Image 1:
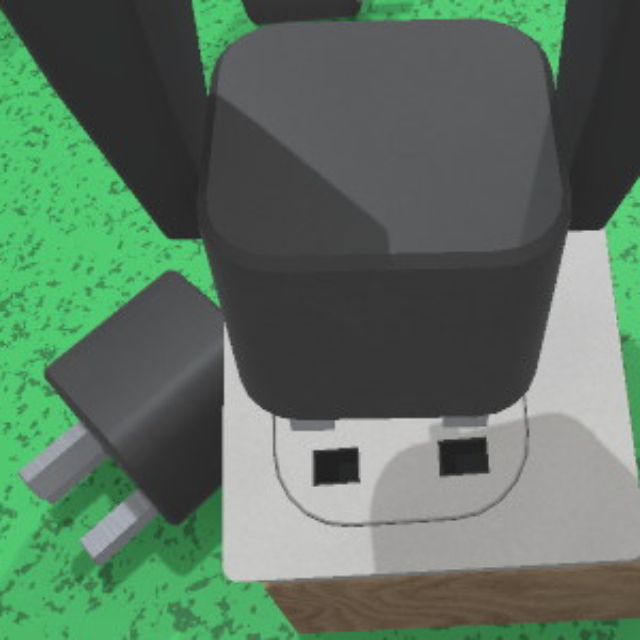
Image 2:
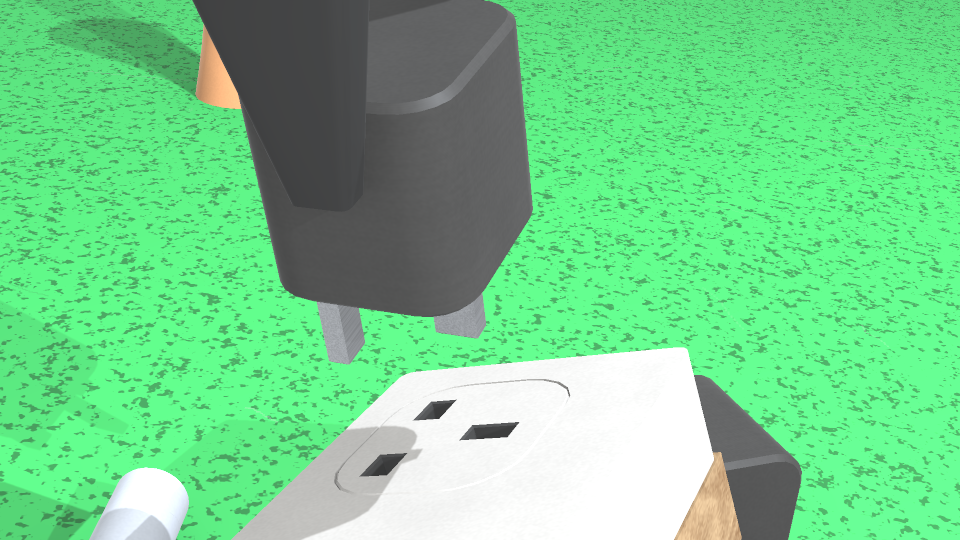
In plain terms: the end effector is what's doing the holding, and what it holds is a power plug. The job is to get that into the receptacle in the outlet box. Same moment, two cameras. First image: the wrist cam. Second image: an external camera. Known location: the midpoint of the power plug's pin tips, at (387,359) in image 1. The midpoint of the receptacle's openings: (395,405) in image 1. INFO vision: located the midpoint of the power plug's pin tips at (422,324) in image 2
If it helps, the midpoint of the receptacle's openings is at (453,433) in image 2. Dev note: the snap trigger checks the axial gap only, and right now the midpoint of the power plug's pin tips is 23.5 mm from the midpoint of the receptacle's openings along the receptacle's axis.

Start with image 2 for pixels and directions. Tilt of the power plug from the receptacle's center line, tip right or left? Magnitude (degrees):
7 degrees left
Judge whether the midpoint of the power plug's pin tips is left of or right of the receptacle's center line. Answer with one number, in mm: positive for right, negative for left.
+0.3
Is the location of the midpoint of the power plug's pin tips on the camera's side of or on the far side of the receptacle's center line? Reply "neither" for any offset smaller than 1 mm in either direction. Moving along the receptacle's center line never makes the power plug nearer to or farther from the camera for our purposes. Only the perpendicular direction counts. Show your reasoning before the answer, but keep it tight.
Image 2: tip at (422,324), receptacle at (453,433)
Image 1: tip at (387,359), receptacle at (395,405)
Let g be the gap along the axis, d the offset away from image 2's camera, and s the offset to the right in image 2
s ≈ 0.3 mm
In image 2 it looks 19.9 mm out along the axis: 0.93 g + 0.38 d = 19.9
In image 1 it looks -4.5 mm across the axis (down is positive): 0.96 d - 0.27 s = -4.5
Solving: g = 23.3 mm, d = -4.6 mm
Final answer: Camera's side
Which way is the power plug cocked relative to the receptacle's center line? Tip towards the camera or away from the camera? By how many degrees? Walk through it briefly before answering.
If it were straight, the power plug would be seen about 73° from end-on
It's seen about 54° from end-on
Its back end leans 73 - 54 = 19° towards the camera, so its tip points away from the camera
Final answer: 19 degrees away
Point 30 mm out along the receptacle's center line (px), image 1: (353,371)
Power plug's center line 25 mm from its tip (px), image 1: (385,270)
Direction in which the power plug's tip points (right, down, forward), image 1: [0.02, 0.59, 0.81]
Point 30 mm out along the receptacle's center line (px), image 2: (408,284)
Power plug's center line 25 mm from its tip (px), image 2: (403,204)
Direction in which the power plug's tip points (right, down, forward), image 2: [0.10, 0.83, 0.55]
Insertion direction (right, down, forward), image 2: [0.27, 0.93, 0.27]
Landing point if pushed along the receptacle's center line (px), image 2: (458,442)
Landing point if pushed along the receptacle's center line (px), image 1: (416,387)
